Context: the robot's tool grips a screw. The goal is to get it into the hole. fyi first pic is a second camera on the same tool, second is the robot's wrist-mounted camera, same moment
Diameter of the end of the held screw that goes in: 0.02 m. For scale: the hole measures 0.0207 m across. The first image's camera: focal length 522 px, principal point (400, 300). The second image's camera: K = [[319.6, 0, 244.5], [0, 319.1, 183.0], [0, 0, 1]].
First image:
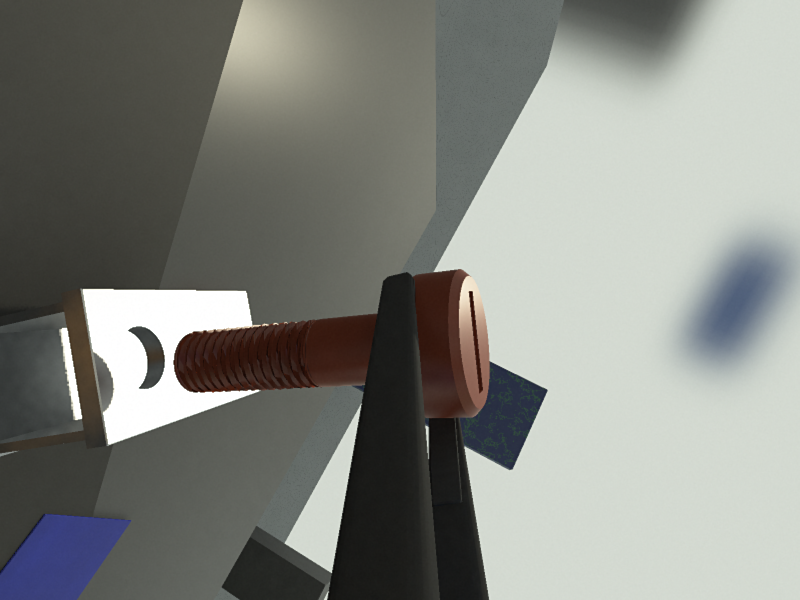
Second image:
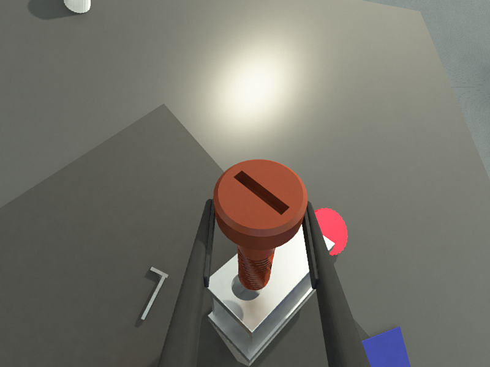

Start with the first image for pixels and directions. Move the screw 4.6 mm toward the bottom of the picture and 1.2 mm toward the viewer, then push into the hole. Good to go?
No. That move goes the wrong way. Tilt the screw's back end 5 degrees toward the top of the picture and 6 degrees away from the viewer, pivoting on its tip. Shift the screw 4.6 mm toward the top of the picture and 1.2 mm toward the viewer. Then guide it straight in.
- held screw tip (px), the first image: (194, 362)
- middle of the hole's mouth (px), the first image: (142, 357)
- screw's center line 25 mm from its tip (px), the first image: (261, 357)
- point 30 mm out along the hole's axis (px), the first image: (224, 341)
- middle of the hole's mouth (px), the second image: (246, 285)
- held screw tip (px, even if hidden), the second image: (254, 275)
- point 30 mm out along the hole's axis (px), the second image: (247, 261)
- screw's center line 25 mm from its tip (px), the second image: (255, 259)
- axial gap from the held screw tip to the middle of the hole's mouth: 17.6 mm
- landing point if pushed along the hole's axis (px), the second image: (253, 288)
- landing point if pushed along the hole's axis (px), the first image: (148, 370)
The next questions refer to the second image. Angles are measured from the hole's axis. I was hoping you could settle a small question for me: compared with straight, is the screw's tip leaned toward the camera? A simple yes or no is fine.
No
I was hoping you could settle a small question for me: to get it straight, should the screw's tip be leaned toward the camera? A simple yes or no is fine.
Yes
